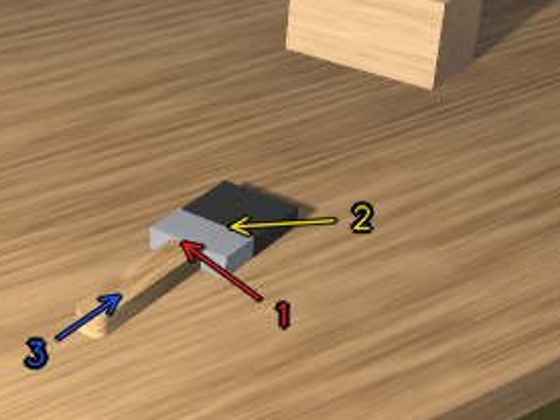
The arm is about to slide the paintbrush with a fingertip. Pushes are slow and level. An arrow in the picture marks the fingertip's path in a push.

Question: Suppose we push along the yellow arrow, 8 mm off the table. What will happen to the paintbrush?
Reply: It slides, and turns counterclockwise by about 20° (seen from above).

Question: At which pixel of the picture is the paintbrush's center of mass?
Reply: (194, 247)

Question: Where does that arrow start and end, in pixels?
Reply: From (334, 220) to (231, 226)
